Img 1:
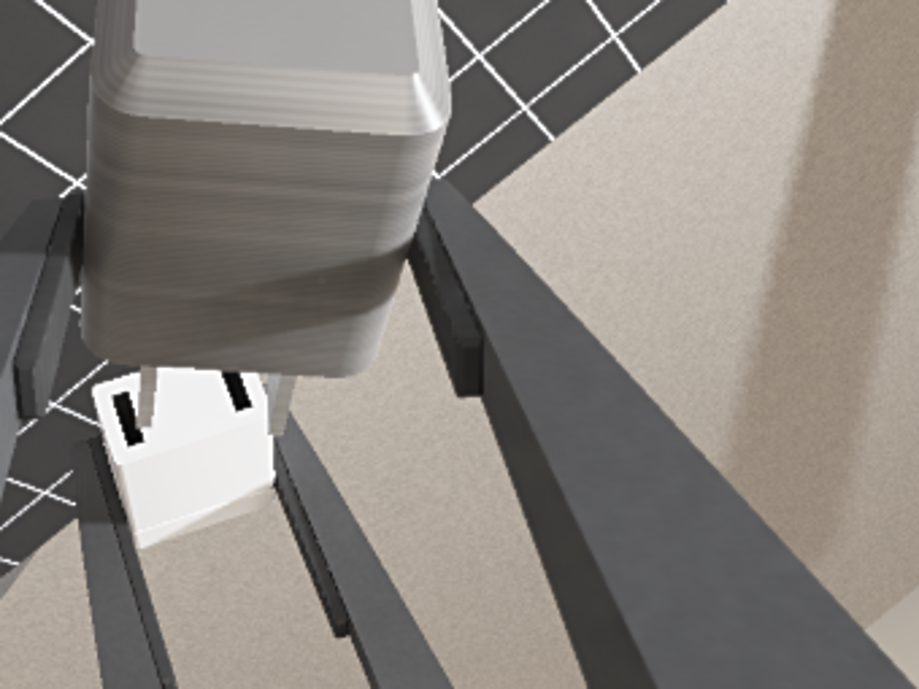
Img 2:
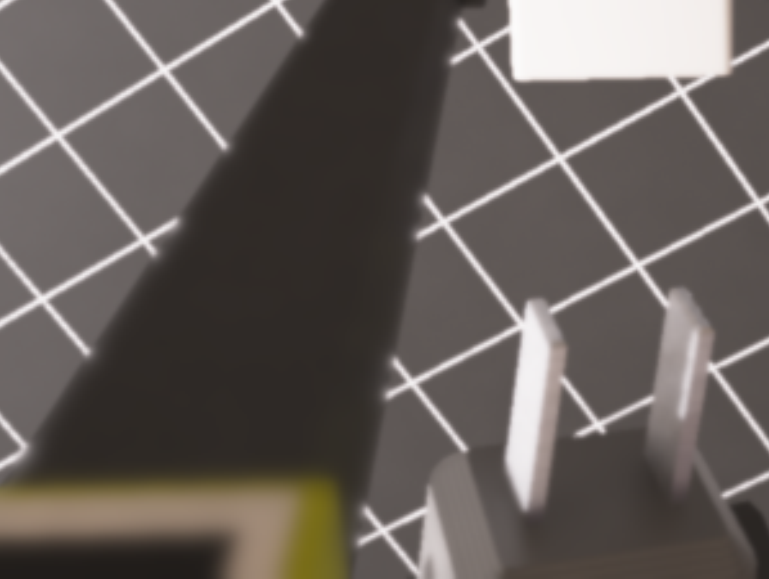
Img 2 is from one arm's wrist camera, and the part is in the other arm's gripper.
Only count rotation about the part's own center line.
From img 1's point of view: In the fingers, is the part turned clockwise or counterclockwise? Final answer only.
Clockwise
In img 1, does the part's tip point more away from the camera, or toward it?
Away
